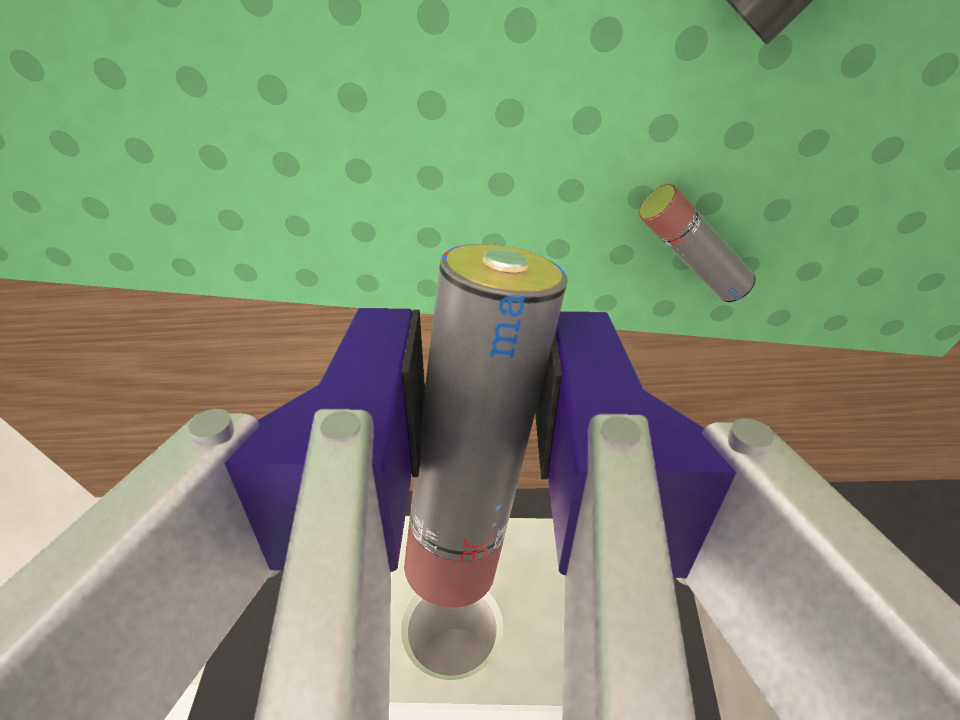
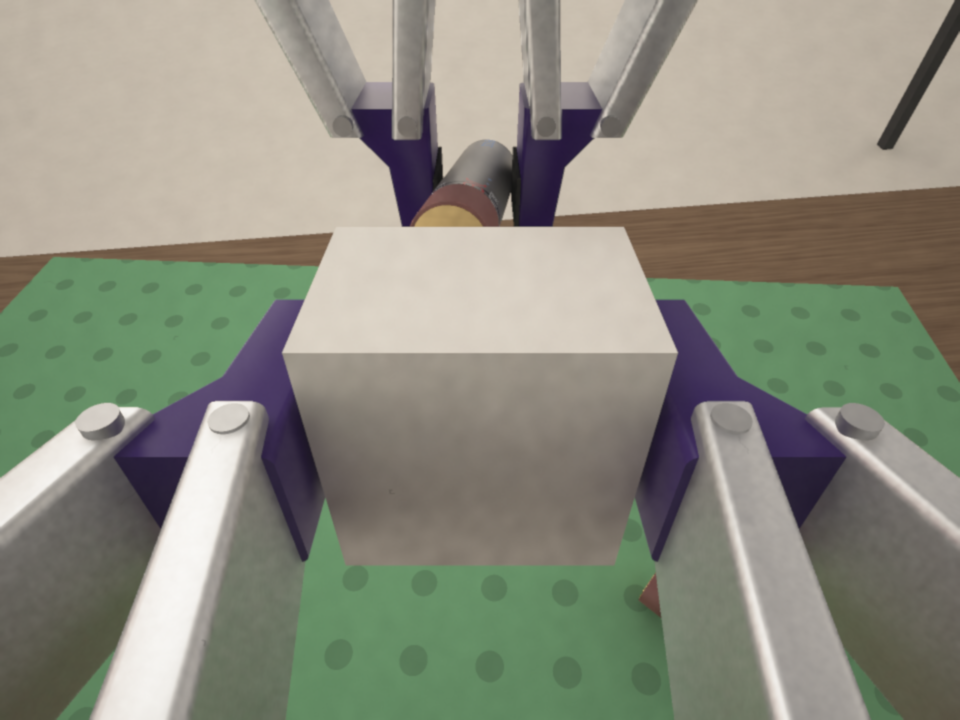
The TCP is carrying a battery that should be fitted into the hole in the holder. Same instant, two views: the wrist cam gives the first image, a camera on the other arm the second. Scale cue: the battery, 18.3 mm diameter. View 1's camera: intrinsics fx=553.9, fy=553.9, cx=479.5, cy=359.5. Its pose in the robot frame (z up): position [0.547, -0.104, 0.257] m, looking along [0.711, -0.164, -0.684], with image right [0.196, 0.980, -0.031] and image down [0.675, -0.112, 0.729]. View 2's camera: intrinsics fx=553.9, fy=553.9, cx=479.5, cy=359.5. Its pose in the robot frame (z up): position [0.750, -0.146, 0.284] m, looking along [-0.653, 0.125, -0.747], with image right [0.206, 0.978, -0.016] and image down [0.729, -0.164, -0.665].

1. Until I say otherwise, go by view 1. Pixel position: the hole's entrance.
(452, 625)
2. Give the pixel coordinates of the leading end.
(449, 567)
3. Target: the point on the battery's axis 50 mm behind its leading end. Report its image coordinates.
(488, 355)
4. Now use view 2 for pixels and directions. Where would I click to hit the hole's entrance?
(444, 311)
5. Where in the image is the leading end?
(449, 243)
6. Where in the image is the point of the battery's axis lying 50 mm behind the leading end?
(480, 182)
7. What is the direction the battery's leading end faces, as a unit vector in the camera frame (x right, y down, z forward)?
[-0.13, 0.53, -0.84]
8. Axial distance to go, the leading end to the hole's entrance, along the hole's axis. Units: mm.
25 mm
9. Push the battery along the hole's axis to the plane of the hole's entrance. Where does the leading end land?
(443, 310)
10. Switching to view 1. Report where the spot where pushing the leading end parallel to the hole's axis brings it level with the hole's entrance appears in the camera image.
(452, 626)
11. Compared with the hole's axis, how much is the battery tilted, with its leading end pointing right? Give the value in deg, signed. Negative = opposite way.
-8.4
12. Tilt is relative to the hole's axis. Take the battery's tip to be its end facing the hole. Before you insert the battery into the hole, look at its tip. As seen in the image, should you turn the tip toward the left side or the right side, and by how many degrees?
The right side, 8.4 degrees
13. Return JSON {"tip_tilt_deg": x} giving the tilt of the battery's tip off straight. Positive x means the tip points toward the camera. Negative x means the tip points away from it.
{"tip_tilt_deg": 7.2}
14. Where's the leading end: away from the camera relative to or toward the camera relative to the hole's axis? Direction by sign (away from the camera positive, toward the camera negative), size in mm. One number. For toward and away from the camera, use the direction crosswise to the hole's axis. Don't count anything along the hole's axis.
0
